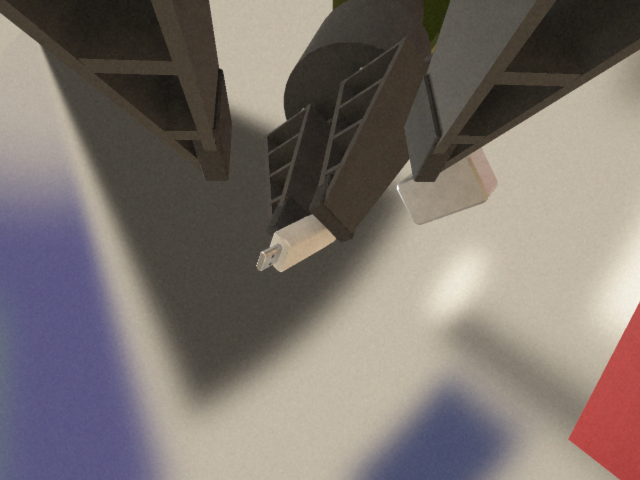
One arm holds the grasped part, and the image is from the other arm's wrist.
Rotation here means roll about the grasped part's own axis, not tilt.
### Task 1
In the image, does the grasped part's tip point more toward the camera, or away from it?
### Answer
Toward
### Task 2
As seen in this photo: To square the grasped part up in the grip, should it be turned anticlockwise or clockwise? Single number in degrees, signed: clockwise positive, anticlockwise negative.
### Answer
31.2
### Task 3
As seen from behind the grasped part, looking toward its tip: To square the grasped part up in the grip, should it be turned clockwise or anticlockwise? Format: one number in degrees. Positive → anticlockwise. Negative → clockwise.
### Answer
31.2
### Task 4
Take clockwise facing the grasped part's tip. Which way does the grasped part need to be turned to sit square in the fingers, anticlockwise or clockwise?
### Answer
Clockwise
